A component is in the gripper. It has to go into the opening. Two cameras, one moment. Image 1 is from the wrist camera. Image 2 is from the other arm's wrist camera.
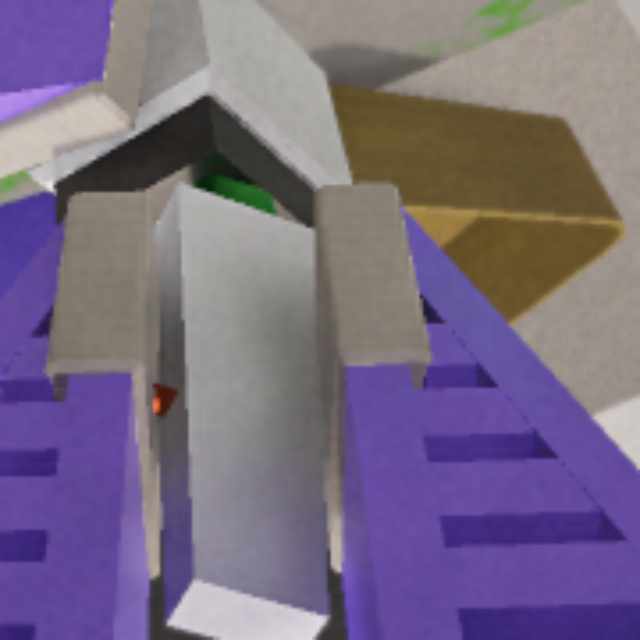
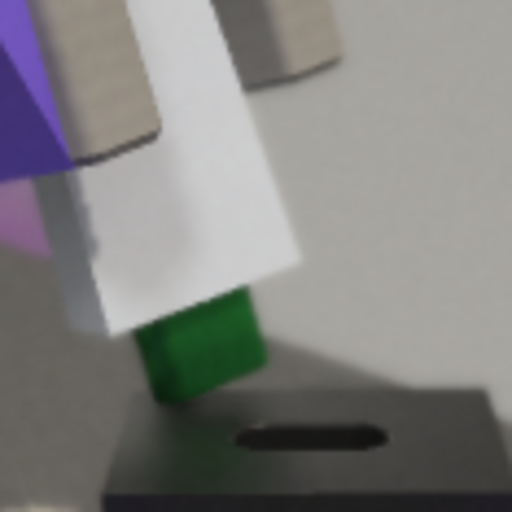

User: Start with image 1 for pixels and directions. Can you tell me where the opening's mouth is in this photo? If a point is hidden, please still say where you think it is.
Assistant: [207, 252]
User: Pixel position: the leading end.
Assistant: [233, 196]
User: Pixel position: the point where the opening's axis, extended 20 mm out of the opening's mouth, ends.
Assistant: [240, 475]
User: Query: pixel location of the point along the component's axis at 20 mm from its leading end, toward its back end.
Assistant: [239, 378]
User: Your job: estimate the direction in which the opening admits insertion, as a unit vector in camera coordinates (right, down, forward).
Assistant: [-0.13, -0.70, 0.70]
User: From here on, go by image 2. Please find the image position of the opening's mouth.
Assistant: [311, 436]
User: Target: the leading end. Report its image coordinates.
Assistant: [213, 382]
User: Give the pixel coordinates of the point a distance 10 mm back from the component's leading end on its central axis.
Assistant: [157, 202]
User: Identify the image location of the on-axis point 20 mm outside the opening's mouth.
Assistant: [308, 30]
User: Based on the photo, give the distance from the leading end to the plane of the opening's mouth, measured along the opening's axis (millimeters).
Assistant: 1 mm
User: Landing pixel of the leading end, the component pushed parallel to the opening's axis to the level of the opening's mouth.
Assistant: [213, 398]
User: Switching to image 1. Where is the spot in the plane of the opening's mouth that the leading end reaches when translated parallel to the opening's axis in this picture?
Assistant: [232, 187]
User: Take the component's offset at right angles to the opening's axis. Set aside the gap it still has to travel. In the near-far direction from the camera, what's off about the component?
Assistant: It's too near the camera.
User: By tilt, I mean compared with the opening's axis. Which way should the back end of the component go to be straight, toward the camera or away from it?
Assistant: Away from the camera, by 15°.
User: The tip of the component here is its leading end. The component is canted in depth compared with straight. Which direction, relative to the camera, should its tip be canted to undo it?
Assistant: Toward the camera
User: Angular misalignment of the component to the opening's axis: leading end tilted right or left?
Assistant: right
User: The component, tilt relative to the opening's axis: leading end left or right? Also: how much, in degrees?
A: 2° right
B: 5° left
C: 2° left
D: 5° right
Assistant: D
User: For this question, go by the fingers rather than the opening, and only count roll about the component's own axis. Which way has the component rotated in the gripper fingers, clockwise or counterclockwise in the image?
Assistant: Clockwise
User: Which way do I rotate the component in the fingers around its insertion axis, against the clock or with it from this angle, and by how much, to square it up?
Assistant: Against the clock, 25°
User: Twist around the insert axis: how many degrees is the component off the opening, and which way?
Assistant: 30°, counterclockwise
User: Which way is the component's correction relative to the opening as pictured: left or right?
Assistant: Left
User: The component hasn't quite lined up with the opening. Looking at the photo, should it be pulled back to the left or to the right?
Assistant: It should be pulled back to the left.
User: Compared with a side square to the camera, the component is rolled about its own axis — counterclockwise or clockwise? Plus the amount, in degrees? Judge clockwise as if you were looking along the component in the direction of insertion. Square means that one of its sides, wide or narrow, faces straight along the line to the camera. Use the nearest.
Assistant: clockwise, 26°
